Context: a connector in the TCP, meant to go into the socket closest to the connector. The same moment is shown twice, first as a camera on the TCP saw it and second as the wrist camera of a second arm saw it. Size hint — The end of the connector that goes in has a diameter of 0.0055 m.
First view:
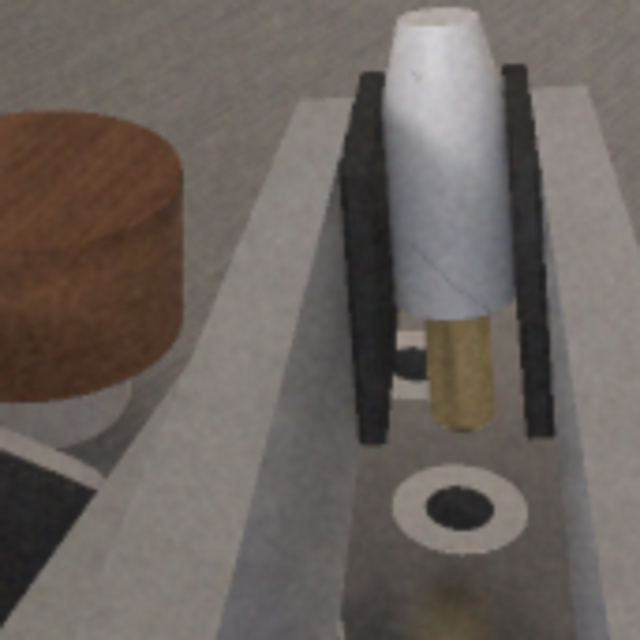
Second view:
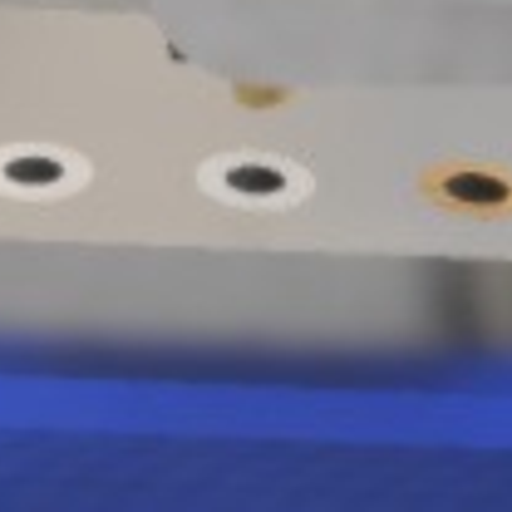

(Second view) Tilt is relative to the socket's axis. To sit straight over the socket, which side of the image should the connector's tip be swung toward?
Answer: Left
